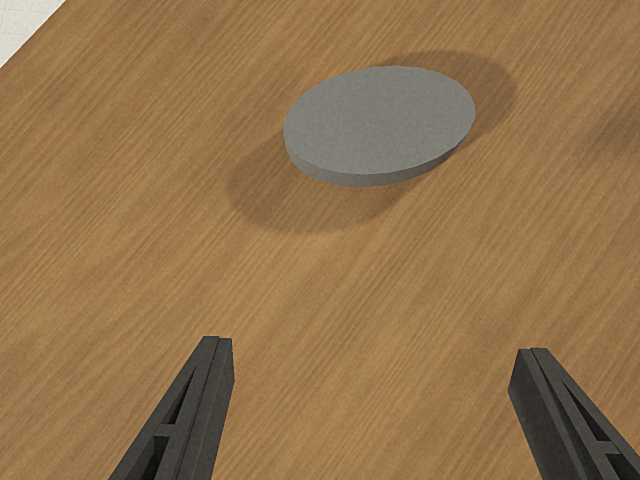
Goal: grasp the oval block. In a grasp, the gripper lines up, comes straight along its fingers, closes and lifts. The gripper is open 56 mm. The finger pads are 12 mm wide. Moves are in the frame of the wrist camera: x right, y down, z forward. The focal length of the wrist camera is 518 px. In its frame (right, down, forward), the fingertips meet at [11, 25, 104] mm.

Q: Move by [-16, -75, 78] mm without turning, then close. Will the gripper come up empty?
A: Yes.
